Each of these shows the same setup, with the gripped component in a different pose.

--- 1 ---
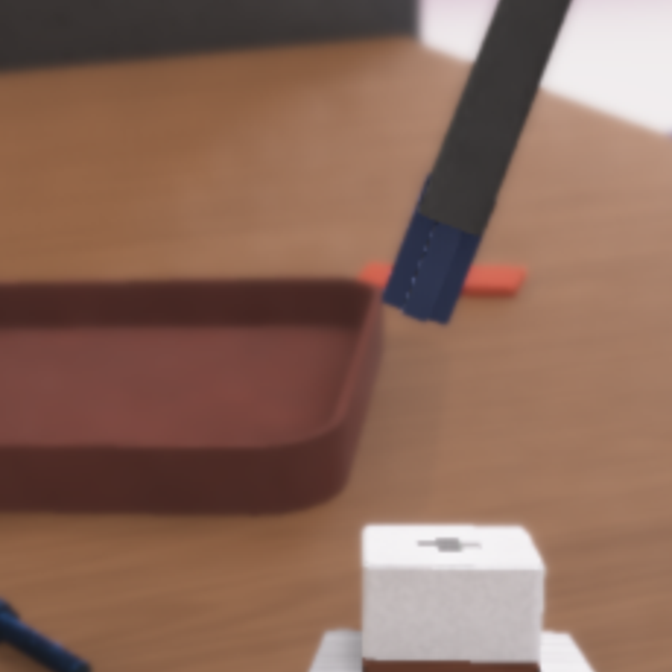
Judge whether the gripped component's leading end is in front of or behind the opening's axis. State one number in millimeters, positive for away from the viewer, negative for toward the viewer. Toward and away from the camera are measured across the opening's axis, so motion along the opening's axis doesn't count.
-14.9
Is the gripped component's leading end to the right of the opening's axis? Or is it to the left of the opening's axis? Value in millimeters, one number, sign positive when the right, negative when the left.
-3.9
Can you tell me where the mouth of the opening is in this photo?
(448, 544)
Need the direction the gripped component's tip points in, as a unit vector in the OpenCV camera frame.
[-0.33, 0.88, 0.35]
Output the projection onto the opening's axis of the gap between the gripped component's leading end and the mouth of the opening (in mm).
25.2

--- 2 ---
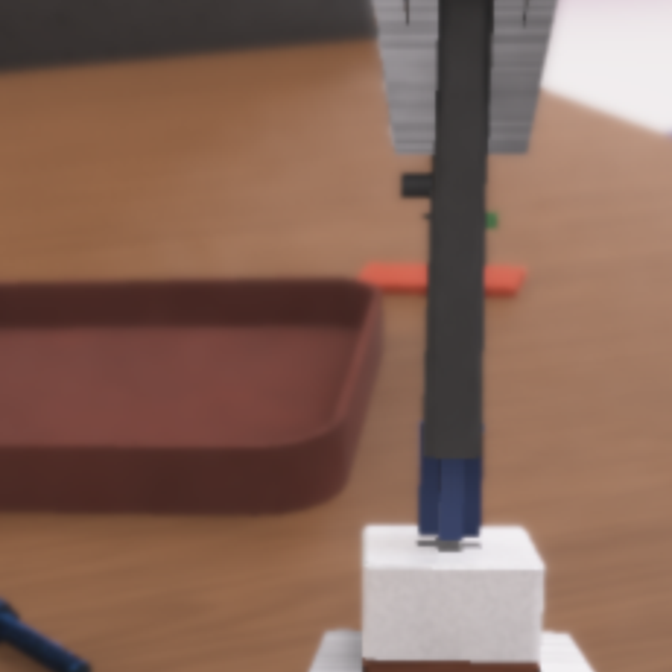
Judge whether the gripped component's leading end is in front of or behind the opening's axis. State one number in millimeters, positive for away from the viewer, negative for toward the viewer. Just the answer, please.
0.0
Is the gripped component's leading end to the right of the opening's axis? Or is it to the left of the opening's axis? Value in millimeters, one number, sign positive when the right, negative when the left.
0.0
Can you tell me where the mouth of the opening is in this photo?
(448, 544)
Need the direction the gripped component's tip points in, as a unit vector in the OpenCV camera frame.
[0.00, 0.98, 0.22]
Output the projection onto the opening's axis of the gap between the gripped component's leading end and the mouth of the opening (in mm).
1.1
